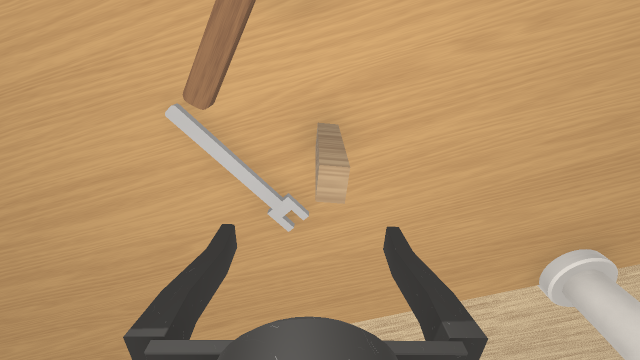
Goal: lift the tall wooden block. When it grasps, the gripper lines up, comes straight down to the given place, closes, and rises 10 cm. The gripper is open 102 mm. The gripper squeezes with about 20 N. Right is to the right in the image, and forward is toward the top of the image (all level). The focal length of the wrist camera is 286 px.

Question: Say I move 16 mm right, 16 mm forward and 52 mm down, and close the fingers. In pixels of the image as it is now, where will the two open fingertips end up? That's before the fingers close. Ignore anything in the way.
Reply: (269, 180) and (392, 183)

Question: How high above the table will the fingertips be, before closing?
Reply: 89 mm

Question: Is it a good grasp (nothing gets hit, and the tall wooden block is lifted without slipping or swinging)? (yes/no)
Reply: yes
